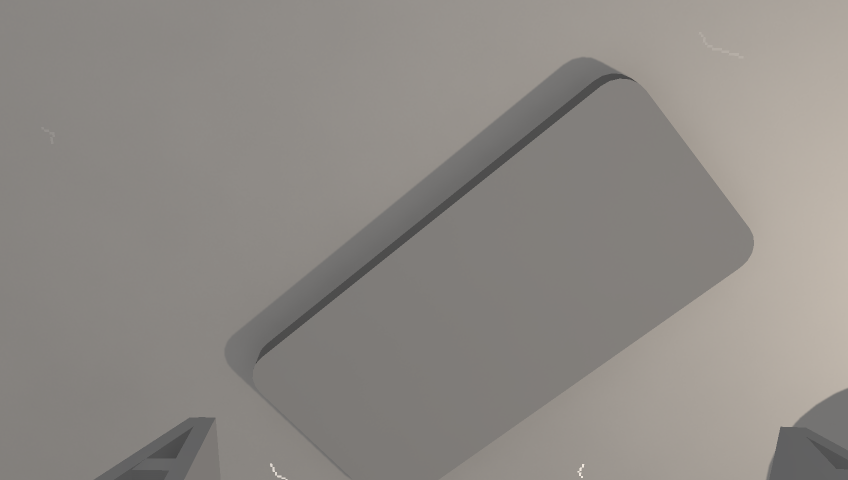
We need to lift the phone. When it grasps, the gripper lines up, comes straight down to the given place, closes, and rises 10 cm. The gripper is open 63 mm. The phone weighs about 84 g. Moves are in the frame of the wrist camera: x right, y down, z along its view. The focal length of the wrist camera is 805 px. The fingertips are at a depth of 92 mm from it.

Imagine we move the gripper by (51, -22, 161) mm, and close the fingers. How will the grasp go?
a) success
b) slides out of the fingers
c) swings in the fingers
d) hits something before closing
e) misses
d
